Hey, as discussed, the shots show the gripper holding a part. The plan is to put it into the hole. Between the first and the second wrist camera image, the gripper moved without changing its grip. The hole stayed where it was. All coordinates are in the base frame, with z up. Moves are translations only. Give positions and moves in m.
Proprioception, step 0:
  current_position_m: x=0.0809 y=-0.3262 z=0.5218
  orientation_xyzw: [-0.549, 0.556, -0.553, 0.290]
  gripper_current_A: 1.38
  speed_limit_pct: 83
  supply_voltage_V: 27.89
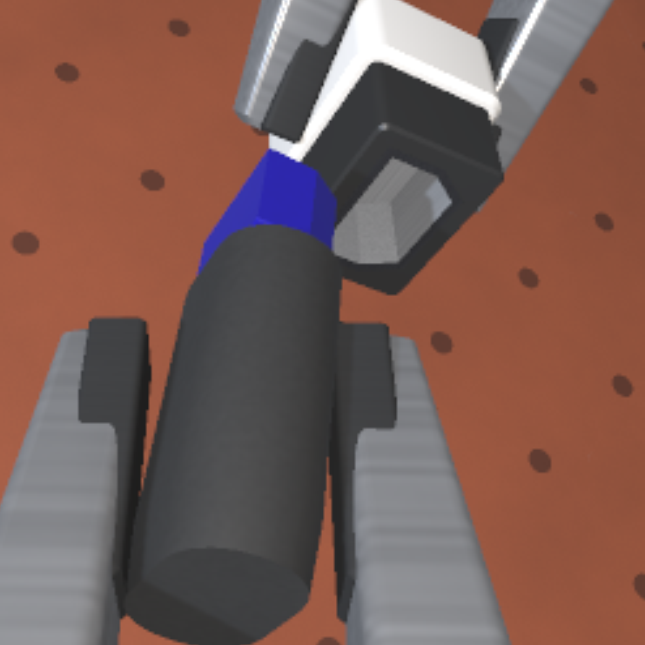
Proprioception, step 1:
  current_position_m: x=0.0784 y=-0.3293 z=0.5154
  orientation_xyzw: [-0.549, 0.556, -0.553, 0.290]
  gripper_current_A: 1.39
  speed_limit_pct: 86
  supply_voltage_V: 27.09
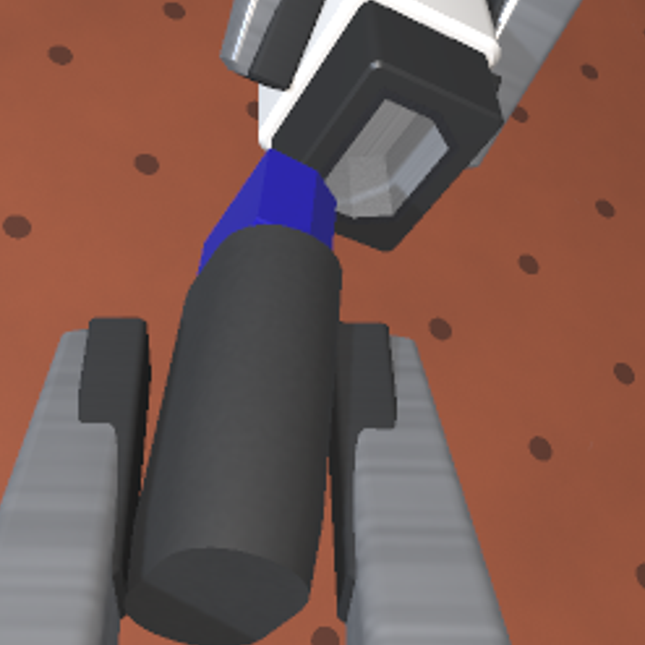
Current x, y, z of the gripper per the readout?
x=0.0784 y=-0.3293 z=0.5154
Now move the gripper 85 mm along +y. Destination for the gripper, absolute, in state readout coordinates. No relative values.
x=0.0784 y=-0.2443 z=0.5154
